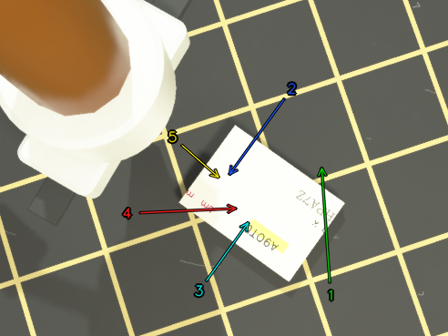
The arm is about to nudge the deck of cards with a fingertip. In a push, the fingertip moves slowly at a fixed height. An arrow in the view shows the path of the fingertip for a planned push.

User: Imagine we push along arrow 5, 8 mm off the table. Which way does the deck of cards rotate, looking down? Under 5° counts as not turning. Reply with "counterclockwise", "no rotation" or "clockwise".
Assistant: no rotation
